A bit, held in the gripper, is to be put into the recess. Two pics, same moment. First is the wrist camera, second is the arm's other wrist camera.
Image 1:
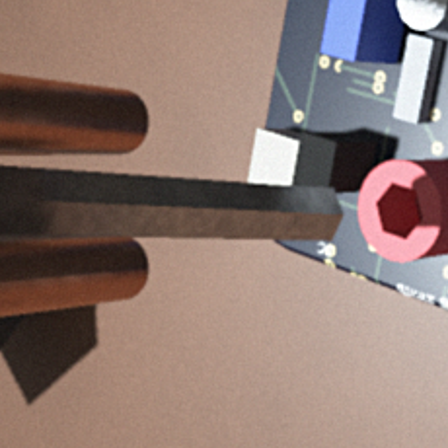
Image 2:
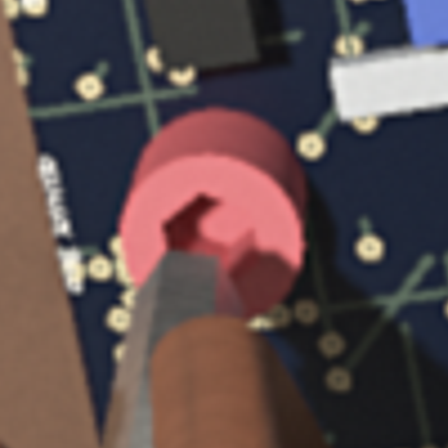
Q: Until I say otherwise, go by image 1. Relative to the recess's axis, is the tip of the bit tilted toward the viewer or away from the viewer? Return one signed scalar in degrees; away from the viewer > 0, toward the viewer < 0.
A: -3.8
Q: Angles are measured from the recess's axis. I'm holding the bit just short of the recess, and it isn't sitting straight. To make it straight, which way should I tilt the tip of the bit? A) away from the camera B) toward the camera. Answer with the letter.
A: A
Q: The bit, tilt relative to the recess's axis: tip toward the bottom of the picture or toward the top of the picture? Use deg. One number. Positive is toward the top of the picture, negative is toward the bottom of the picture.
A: -5.4
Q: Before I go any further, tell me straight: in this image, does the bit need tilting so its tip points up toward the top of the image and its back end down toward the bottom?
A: Yes
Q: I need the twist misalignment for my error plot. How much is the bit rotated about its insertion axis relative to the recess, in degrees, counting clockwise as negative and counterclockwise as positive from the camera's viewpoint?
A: 15.4°
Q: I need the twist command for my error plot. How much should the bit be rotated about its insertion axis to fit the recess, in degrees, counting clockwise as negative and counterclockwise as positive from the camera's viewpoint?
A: -15.4°
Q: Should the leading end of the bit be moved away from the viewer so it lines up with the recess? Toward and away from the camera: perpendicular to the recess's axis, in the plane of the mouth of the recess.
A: no
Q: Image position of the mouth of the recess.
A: (399, 210)
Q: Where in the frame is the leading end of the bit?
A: (324, 214)
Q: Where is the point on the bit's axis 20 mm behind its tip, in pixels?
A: (175, 208)
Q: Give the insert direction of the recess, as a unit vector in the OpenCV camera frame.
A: [0.49, -0.04, 0.87]
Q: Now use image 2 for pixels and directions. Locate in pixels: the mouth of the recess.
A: (210, 242)
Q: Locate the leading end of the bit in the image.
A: (188, 297)
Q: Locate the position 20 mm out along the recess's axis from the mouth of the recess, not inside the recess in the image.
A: (182, 383)
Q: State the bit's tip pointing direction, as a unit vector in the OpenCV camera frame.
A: [0.09, -0.03, 1.00]
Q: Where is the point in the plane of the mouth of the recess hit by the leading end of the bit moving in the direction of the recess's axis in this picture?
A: (204, 222)
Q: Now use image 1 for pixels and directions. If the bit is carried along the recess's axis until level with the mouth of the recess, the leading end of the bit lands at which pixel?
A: (389, 208)
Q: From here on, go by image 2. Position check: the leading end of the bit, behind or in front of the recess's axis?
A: in front
